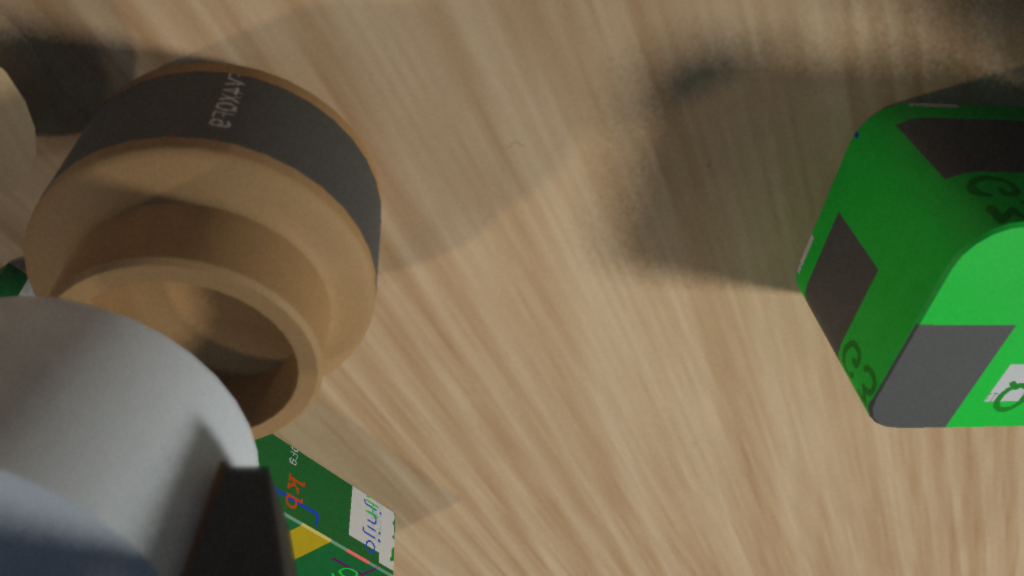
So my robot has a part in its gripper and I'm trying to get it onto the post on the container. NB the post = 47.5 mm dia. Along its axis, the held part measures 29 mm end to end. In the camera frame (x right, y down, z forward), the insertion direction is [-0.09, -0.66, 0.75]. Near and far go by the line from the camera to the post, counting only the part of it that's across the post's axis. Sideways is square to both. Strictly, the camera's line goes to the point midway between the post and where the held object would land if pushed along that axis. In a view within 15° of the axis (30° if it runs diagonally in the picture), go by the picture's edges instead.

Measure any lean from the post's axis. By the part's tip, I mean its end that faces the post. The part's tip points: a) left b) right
b

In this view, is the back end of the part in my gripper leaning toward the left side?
Yes

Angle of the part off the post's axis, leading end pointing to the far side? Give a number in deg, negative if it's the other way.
10

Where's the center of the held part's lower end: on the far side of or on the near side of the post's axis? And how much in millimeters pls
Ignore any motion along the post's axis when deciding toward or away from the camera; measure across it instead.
5.6 mm to the near side

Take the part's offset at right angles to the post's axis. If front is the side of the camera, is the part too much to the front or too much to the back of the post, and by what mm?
Too much to the front, 5.6 mm.

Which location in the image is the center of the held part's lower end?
(76, 452)

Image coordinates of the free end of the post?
(184, 366)

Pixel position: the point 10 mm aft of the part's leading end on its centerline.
(40, 502)

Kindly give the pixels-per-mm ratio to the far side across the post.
3.9

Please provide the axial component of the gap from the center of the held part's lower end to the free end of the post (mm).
25.4

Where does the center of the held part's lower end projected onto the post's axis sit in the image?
(145, 489)

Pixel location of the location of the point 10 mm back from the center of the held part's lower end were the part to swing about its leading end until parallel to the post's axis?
(51, 513)

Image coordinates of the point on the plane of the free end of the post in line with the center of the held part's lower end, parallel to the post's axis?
(127, 327)

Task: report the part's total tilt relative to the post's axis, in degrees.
13
